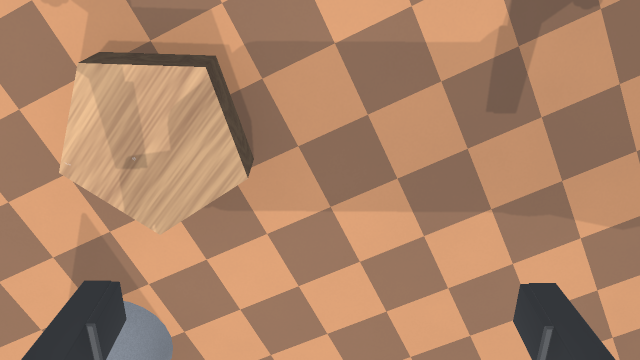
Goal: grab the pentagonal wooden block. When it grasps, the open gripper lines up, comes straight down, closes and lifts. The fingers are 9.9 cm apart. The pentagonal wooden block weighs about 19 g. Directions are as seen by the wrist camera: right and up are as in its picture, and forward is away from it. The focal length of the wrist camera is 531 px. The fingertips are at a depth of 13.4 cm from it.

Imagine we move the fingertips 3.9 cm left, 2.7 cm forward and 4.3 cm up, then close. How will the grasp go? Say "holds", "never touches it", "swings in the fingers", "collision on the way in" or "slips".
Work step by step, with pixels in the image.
Open fingertips: (26, 138) and (353, 139)
Their height above the table: 0.6 cm
Way in: clear.
The fingers overlap it by 0.9 cm from their tips.
Width at the pads: 5.3 cm
Once gripped, the pads press on it about 20° from head-on.
Weight: about 19 g
Center of mass: (158, 137), 0.1 cm horizontally from the middle of where it's gripped
The pads can hold that.
Answer: holds

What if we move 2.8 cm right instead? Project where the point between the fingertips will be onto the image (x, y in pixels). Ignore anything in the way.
(432, 301)

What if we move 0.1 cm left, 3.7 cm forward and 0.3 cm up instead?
(315, 265)
